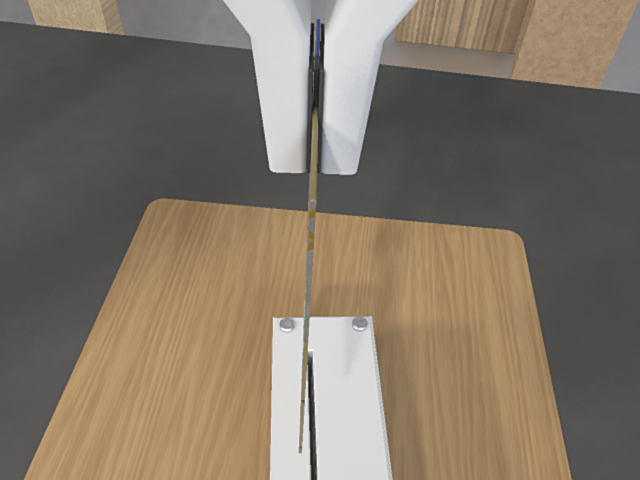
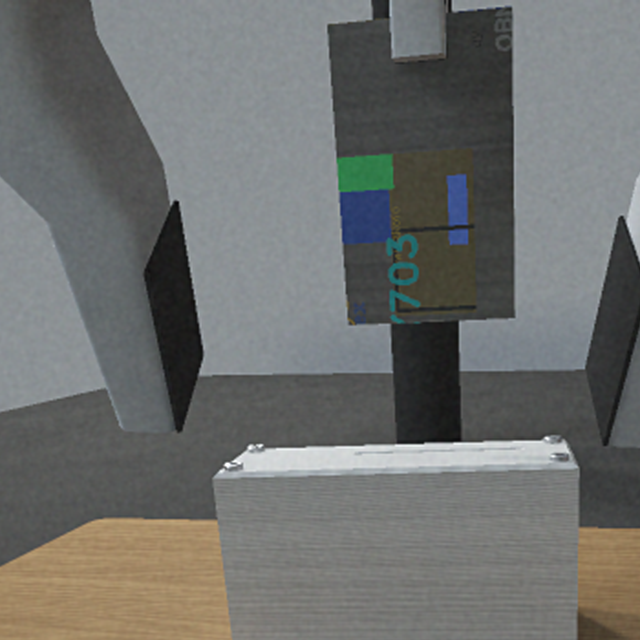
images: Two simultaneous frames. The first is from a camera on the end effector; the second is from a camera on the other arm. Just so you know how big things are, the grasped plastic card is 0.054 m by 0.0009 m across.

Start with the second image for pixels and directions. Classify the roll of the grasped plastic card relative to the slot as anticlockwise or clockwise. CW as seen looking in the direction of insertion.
Clockwise
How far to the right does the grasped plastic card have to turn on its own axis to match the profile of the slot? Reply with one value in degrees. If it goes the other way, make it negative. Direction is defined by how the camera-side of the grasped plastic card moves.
3
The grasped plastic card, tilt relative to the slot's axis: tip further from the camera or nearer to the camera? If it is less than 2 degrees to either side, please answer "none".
none
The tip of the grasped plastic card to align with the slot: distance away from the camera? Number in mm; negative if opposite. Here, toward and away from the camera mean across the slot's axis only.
-3.4
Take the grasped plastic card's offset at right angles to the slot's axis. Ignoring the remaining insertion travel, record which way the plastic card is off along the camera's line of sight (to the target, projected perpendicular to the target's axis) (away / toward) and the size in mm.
Away, 3.4 mm
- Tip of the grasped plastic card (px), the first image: x=303, y=359
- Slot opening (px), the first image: x=312, y=420
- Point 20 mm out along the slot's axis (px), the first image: x=313, y=392
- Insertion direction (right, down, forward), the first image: [-0.03, 0.68, 0.73]
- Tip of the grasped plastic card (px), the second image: x=430, y=321
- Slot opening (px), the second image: x=438, y=450
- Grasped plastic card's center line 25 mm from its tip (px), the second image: x=427, y=239
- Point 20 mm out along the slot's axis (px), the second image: x=435, y=390
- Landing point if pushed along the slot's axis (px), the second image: x=435, y=448
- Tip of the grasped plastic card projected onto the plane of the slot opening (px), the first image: x=302, y=423
